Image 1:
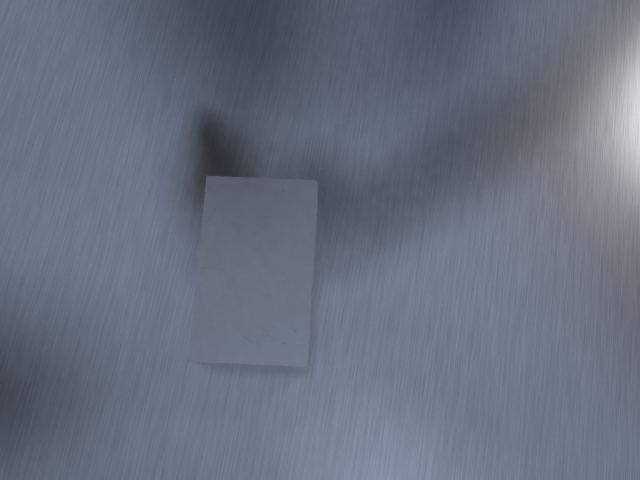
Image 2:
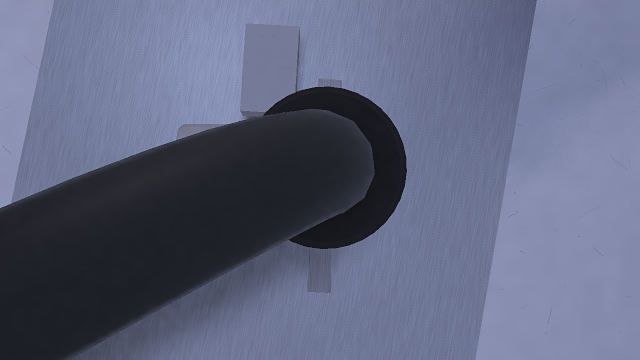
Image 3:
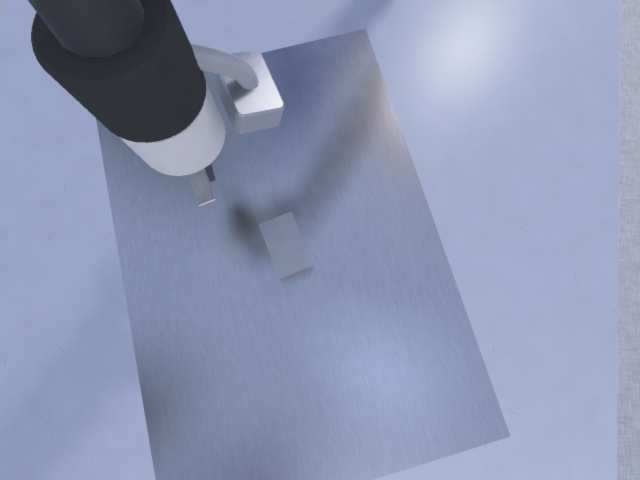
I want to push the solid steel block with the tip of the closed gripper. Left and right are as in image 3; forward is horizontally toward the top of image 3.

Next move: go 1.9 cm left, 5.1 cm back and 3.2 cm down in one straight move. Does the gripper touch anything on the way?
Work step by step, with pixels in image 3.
Path of the gripper's tip: [210, 174] to [197, 232]
Height above the table: 5.7 cm to 2.5 cm
Nothing is in the way.
Answer: No
